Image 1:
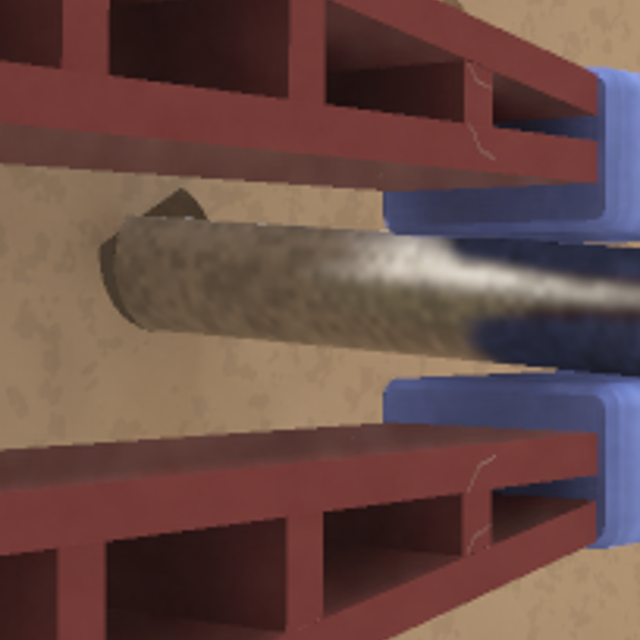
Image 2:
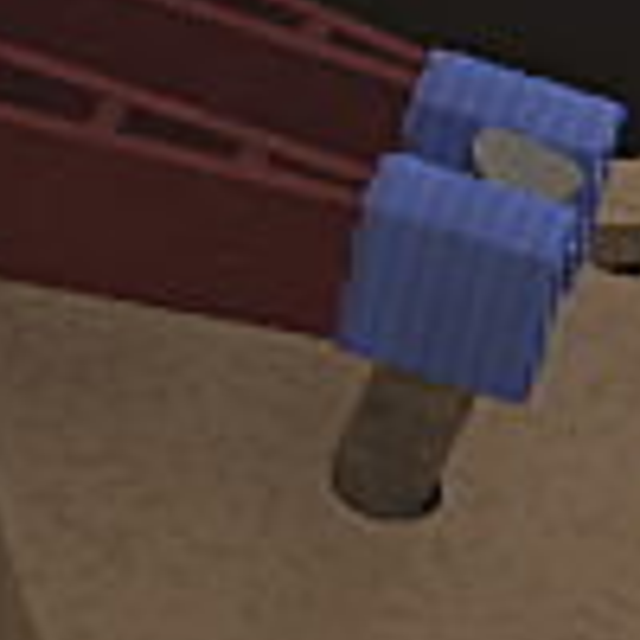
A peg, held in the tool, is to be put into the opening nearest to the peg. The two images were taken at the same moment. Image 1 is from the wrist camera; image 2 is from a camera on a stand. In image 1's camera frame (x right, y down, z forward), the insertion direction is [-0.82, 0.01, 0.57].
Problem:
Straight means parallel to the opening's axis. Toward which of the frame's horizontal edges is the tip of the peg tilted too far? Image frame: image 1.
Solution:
Toward the top edge
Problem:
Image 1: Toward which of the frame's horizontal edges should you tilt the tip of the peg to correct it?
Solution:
Toward the bottom edge
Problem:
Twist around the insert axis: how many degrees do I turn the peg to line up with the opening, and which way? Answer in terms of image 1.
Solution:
31°, counterclockwise
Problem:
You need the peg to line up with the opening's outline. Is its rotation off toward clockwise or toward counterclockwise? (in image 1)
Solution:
It's off toward clockwise.
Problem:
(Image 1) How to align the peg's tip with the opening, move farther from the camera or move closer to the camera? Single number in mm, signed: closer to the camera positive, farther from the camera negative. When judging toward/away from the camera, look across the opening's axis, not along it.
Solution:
-1
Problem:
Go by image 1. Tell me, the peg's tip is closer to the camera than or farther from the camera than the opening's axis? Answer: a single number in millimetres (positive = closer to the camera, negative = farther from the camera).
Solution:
1
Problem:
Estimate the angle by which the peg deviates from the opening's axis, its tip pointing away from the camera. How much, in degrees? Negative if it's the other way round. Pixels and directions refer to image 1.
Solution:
-9
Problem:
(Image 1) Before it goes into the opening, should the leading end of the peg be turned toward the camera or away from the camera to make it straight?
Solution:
away
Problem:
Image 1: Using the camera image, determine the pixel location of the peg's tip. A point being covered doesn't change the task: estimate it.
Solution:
(160, 258)
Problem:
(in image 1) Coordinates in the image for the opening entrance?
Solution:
(159, 255)
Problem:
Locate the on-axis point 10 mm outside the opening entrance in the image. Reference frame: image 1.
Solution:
(276, 253)
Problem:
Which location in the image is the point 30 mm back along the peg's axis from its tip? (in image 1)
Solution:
(599, 291)
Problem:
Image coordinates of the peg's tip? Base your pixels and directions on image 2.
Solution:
(381, 476)
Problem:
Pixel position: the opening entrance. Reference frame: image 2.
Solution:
(387, 485)
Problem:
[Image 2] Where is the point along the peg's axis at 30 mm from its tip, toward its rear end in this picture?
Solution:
(499, 224)
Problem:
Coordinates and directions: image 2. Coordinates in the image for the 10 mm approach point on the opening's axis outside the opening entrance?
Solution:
(409, 392)
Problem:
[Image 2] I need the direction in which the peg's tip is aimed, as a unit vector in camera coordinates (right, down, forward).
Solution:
[-0.36, 0.68, 0.64]
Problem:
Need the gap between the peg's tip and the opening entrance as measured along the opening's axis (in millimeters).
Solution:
1 mm
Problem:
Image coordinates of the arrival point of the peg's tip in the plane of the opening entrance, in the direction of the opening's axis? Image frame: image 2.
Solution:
(379, 484)
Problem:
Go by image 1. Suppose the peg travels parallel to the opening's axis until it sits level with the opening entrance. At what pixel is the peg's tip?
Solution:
(150, 258)
